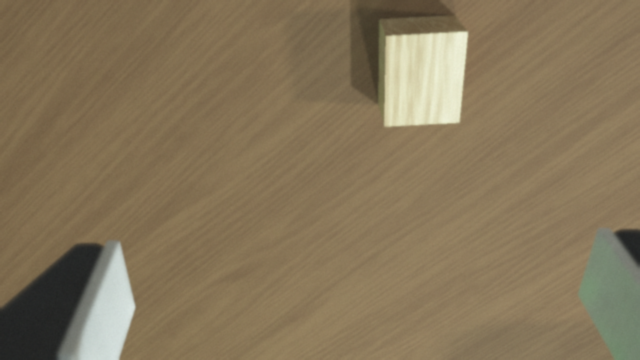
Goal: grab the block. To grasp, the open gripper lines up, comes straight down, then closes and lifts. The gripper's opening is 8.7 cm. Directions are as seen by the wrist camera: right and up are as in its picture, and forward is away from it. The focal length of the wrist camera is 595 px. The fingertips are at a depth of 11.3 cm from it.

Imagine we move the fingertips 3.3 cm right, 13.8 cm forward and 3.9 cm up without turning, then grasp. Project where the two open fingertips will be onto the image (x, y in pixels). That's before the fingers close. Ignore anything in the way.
(312, 128) and (517, 124)

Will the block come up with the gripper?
No
